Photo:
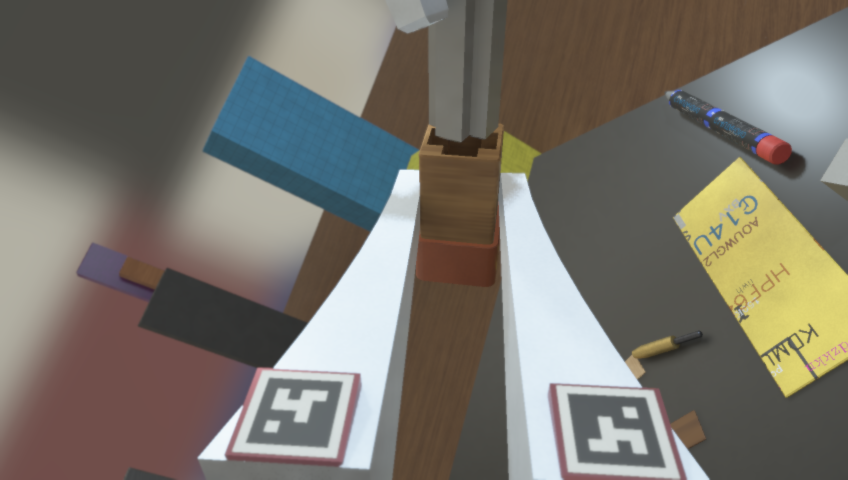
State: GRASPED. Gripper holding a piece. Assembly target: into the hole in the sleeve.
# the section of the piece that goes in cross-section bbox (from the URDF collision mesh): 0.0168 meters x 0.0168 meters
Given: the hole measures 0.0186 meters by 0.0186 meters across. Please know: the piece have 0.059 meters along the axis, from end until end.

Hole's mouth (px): [463, 138]
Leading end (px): [463, 128]
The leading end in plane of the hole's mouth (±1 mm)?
No
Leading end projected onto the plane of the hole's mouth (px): [462, 139]
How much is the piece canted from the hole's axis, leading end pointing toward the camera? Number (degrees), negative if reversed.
+1
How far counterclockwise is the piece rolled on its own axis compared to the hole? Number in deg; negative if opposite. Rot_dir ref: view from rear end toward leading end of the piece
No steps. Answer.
-21
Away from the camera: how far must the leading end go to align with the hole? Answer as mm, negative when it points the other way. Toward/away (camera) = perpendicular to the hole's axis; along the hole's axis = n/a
+0.3
